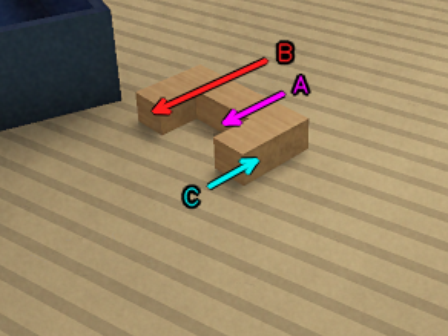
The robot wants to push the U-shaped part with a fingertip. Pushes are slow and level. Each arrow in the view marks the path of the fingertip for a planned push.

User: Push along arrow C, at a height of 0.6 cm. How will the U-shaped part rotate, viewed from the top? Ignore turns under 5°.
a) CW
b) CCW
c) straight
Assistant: b
